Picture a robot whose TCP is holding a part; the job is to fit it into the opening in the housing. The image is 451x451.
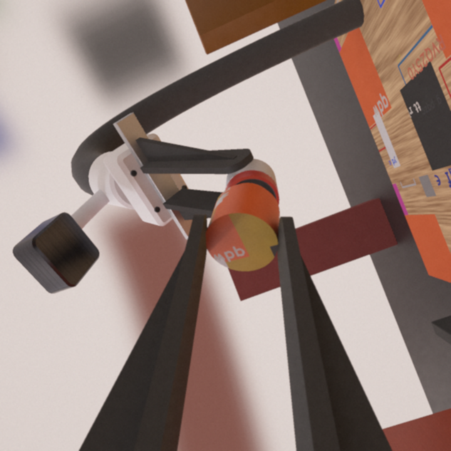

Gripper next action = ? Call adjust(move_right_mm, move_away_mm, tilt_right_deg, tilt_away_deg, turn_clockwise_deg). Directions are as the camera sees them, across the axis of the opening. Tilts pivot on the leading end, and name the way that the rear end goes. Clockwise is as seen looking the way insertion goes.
adjust(1.5, 9.1, 7, -3, 0)
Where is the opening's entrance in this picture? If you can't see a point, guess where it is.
[251, 201]
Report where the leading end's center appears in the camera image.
[248, 204]
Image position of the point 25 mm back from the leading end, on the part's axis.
[241, 239]
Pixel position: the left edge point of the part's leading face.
[224, 204]
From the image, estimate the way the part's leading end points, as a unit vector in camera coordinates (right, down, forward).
[0.16, -0.57, 0.81]
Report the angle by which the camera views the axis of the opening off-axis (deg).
28°
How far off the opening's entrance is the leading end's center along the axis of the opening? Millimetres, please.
20.7 mm
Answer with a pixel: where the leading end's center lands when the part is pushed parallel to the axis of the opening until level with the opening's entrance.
[248, 185]
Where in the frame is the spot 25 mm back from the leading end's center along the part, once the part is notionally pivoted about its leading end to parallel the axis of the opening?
[249, 235]
